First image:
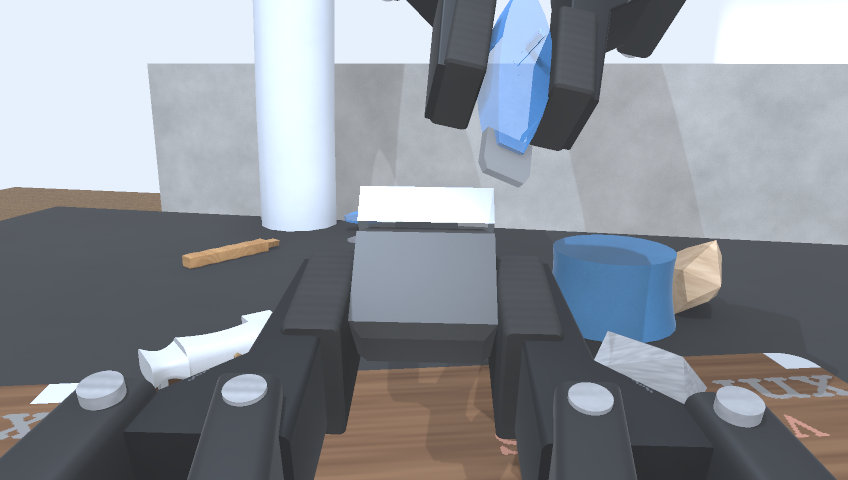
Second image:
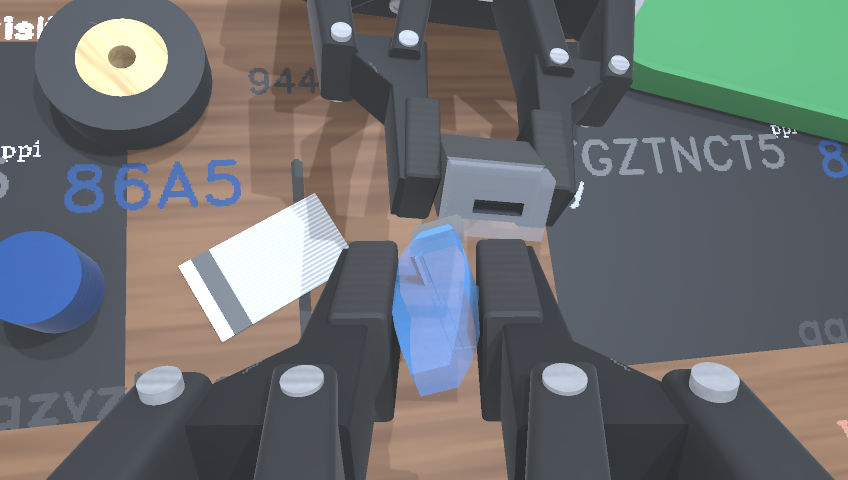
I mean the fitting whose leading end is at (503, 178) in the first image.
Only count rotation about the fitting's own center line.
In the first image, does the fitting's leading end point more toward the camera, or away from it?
Toward
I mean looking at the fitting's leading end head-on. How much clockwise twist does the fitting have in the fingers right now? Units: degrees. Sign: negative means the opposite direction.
17
